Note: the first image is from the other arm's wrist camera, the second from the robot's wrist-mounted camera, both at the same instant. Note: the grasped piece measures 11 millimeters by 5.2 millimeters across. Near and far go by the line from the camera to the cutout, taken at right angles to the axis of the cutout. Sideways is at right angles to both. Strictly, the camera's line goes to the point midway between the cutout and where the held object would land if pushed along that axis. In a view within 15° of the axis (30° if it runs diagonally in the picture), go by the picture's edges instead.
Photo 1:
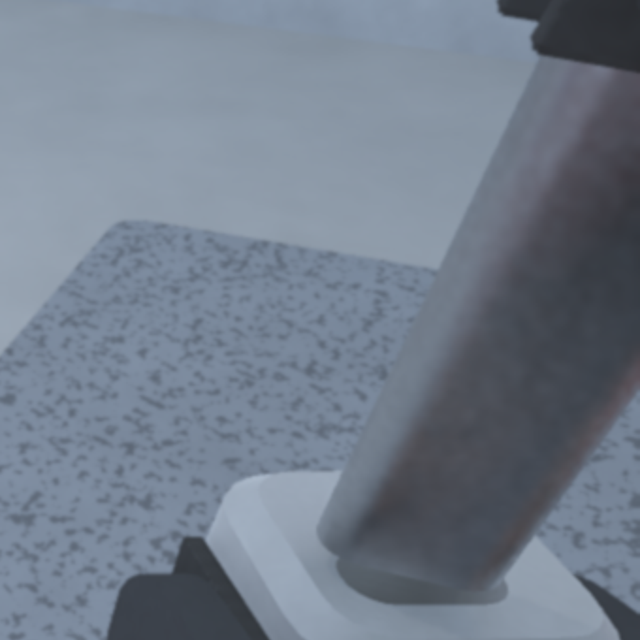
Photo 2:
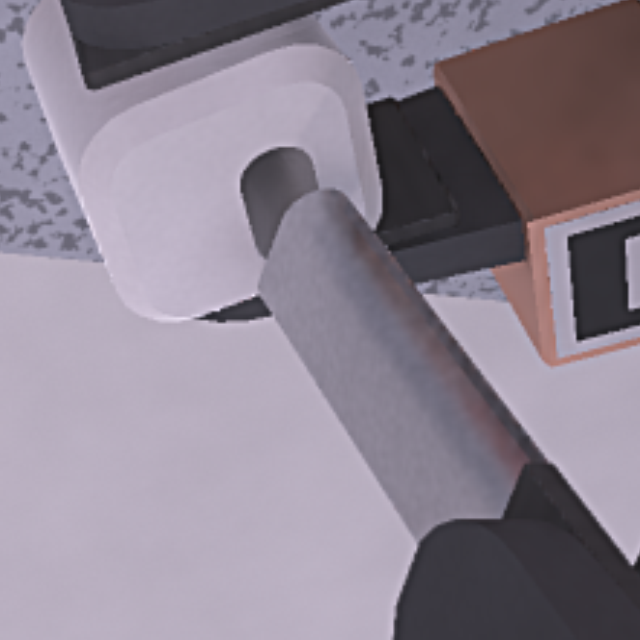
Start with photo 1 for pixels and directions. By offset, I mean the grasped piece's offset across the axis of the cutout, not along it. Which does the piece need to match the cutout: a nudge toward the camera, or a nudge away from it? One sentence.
It needs a nudge away from the camera.

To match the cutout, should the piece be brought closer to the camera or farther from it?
Farther

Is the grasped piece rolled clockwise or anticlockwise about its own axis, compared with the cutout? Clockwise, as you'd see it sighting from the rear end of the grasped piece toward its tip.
clockwise

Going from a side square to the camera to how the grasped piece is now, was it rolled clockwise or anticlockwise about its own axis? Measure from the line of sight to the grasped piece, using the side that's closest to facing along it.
anticlockwise

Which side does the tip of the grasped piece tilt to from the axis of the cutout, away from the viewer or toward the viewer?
away

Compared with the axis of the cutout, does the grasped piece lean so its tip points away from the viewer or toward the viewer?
away
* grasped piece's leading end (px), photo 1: (406, 549)
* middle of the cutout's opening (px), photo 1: (420, 576)
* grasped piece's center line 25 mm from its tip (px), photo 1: (601, 217)
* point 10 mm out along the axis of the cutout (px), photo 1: (492, 467)
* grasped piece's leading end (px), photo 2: (303, 247)
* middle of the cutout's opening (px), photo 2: (283, 206)
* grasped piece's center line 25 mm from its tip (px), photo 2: (471, 491)
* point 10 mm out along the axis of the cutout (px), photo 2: (332, 284)
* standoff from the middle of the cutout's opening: 2.8 mm
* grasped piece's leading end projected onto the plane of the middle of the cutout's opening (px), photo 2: (290, 227)
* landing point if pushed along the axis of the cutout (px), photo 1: (389, 577)
